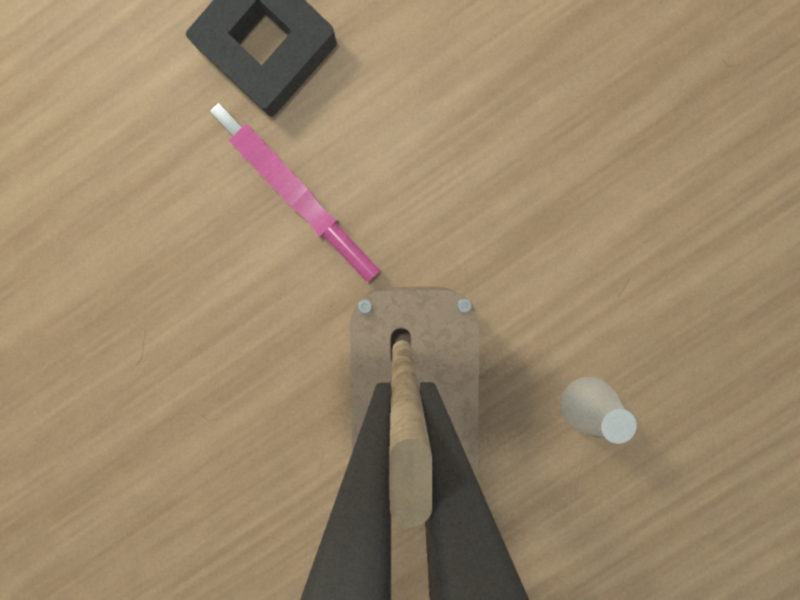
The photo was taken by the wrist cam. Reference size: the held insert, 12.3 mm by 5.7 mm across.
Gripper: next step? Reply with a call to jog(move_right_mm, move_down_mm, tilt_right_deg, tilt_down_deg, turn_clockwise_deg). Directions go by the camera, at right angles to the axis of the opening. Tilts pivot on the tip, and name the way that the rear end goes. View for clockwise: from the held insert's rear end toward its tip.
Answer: jog(0.0, 0.5, 0, 0, 0)
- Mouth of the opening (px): x=401, y=347
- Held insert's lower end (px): x=402, y=360
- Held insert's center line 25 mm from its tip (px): x=403, y=382
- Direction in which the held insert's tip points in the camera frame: [-0.01, -0.08, 1.00]
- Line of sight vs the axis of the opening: 11°
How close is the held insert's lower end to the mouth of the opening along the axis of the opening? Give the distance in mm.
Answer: Unclear from nearly end-on: about 20 to 37 mm. A side view would settle it.
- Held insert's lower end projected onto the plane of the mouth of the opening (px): x=401, y=346
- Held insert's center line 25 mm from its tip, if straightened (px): x=403, y=382
